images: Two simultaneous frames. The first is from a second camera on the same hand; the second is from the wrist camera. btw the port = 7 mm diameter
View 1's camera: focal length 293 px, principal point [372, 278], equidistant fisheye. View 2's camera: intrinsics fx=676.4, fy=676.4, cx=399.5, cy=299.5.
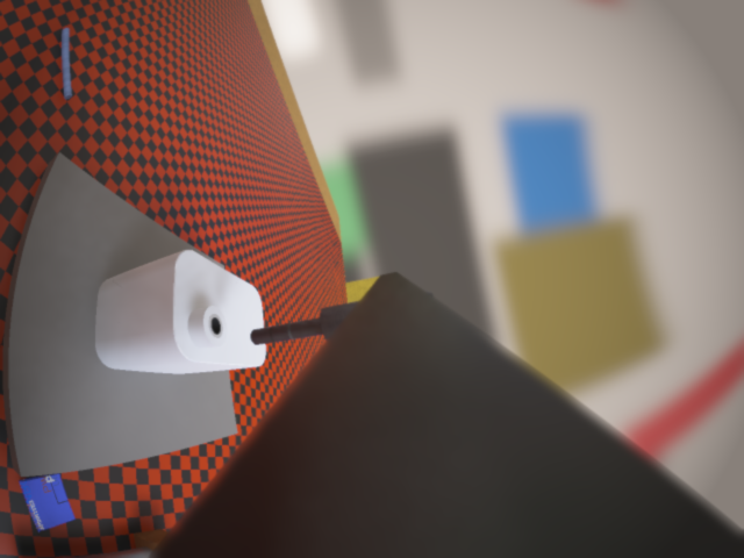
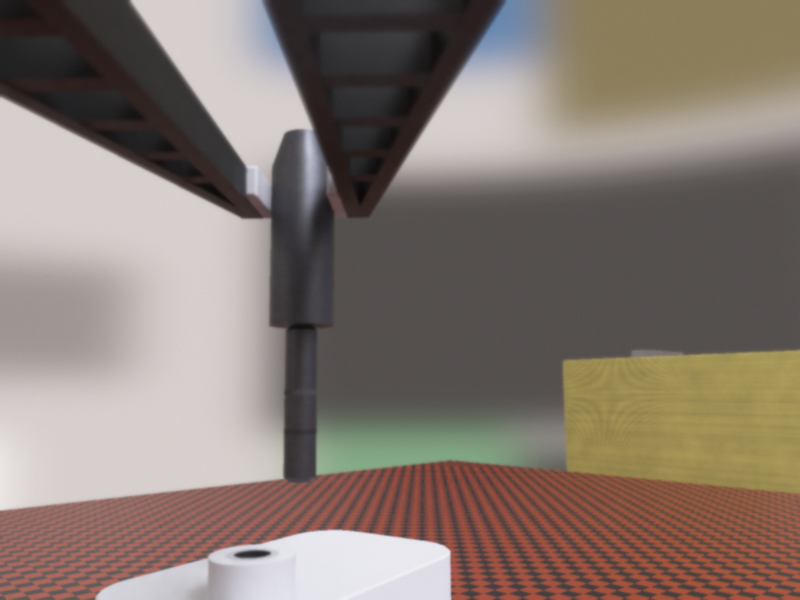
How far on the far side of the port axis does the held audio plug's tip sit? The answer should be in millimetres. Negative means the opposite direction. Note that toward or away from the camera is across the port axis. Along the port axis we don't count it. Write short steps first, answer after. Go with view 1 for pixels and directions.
View 1: tip at [252, 337], port at [215, 326]
View 2: tip at [299, 481], port at [252, 554]
Let g be the gap along the axis, d the offset away from view 1's camera, and s the offset downward in view 1
s ≈ 6.8 mm
In view 1 it looks 13.4 mm out along the axis: 0.82 g + 0.58 d - 0.02 s = 13.4
In view 2 it looks 8.6 mm across the axis (right is positive): 0.54 d + 0.84 s = 8.6
Solving: g = 12.7 mm, d = 5.3 mm
Answer: 5.3
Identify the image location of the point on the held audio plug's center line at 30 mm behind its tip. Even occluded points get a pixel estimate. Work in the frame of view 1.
[325, 325]
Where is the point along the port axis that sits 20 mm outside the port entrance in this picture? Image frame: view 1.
[259, 318]
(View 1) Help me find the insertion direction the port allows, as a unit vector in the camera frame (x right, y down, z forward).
[-0.98, 0.20, 0.06]
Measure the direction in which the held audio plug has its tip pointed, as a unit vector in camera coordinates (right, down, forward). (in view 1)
[-0.98, 0.20, 0.06]
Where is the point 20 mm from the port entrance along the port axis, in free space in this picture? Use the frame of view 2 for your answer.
[254, 444]
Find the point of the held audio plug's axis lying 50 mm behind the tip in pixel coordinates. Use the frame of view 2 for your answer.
[302, 227]
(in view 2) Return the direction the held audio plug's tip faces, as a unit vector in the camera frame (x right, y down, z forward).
[0.01, 0.99, -0.13]
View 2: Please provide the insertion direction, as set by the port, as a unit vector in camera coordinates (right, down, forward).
[0.01, 0.99, -0.13]
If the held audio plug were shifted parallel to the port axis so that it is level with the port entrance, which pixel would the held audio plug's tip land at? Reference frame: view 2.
[298, 550]
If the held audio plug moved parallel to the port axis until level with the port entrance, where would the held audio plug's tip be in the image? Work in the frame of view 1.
[226, 341]
